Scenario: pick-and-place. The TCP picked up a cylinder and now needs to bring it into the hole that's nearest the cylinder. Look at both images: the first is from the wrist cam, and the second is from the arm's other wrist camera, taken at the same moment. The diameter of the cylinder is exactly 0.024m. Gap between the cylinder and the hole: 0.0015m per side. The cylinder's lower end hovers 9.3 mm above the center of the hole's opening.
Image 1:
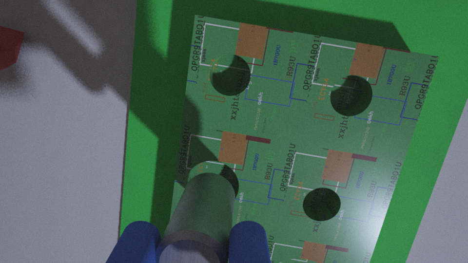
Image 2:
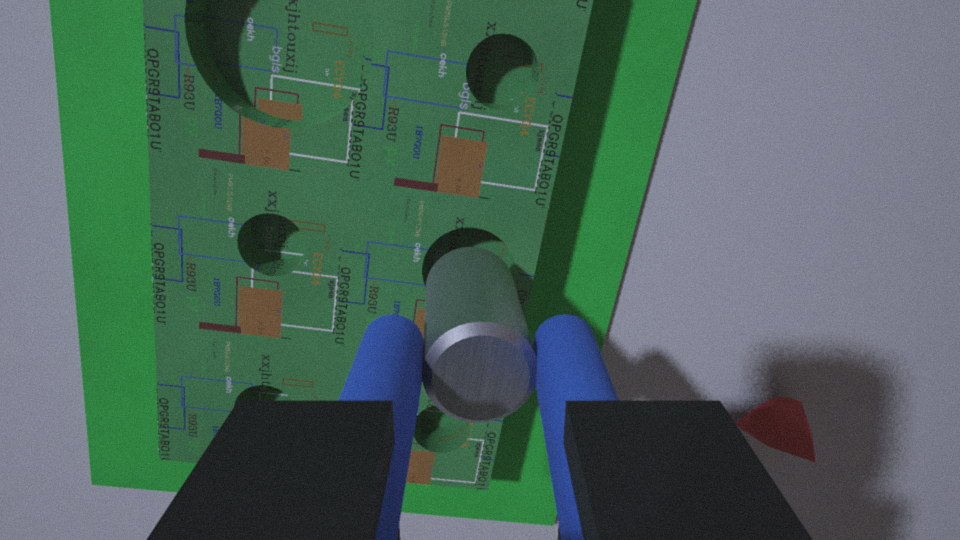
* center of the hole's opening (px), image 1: [212, 185]
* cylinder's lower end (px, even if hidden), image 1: [210, 194]
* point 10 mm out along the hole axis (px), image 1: [209, 195]
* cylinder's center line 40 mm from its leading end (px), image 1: [194, 250]
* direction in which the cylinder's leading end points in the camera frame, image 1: [0.06, -0.27, 0.96]
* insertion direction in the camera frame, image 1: [0.05, -0.26, 0.97]
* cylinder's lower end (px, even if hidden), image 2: [469, 285]
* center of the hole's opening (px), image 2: [468, 271]
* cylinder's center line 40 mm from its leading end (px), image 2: [478, 359]
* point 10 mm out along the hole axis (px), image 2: [469, 285]
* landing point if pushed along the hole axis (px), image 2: [468, 272]
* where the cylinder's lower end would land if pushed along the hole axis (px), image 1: [212, 185]
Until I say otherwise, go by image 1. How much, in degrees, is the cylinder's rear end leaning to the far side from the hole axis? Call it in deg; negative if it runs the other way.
1
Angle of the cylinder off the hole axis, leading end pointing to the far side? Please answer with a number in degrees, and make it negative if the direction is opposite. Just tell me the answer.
-1
